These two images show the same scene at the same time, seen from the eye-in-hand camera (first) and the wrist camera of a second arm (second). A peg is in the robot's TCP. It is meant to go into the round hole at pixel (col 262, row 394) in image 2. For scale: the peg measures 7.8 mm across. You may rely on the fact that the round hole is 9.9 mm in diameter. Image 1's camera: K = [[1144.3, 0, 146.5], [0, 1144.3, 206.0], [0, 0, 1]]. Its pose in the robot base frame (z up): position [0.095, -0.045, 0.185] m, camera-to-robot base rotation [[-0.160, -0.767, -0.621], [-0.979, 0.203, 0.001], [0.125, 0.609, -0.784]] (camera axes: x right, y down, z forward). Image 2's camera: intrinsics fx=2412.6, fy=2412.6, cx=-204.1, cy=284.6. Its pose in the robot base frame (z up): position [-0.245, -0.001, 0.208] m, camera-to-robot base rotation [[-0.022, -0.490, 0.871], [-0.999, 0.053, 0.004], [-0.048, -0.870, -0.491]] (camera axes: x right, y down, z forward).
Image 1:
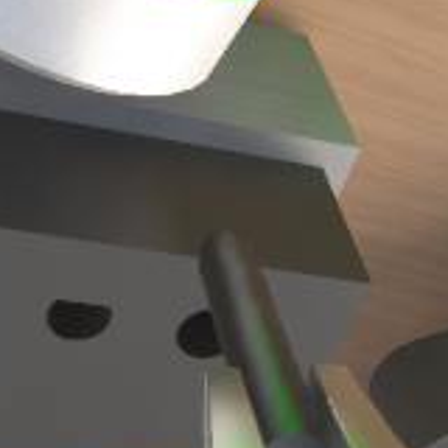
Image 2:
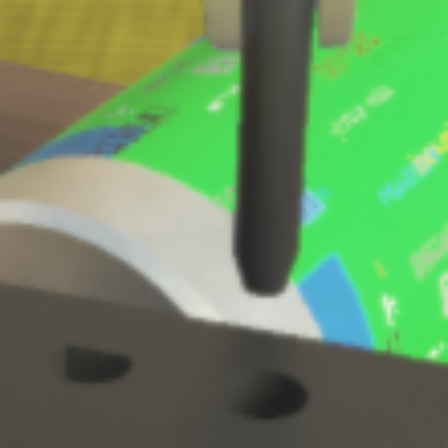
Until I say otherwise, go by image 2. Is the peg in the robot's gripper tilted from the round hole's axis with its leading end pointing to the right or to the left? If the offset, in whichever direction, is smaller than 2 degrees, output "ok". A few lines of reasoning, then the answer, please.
Leading end at (263, 288)
30 mm back along its center line: (277, 38)
If it were straight, that would be at (276, 48)
The difference has a component of 0.0 px to the right
At about 9.32 px/mm, that's 0.0 / 9.32 = 0.0 mm
Its rear end leans asin(0.0 / 30) = 0° that way
Final answer: ok

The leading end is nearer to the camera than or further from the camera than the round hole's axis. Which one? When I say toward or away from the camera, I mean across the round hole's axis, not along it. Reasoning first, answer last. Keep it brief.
Image 2: leading end at (263, 288), round hole at (262, 394)
Image 1: leading end at (221, 243), round hole at (209, 334)
Let g be the gap along the axis, d the offset away from image 2's camera, and s the offset to the right in image 2
s ≈ -0.5 mm
In image 2 it looks 12.1 mm out along the axis: 0.85 g + 0.53 d = 12.1
In image 1 it looks -11.3 mm out along the axis: 0.71 g - 0.68 d + 0.18 s = -11.3
Solving: g = 2.4 mm, d = 19.0 mm
Final answer: Further

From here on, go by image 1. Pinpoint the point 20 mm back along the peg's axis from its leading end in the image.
(252, 336)

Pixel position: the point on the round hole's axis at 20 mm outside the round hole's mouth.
(234, 439)

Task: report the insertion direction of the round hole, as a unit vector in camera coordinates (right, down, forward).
[-0.13, -0.61, 0.78]

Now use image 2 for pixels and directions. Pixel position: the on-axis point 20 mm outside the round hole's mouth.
(271, 232)

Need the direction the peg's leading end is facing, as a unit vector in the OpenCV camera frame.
[0.03, 0.91, 0.40]

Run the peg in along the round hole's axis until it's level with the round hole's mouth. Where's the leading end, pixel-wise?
(262, 306)

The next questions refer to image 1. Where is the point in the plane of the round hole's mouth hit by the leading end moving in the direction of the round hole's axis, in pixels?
(218, 232)

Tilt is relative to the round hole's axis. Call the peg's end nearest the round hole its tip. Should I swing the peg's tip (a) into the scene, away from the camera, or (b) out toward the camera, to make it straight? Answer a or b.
b
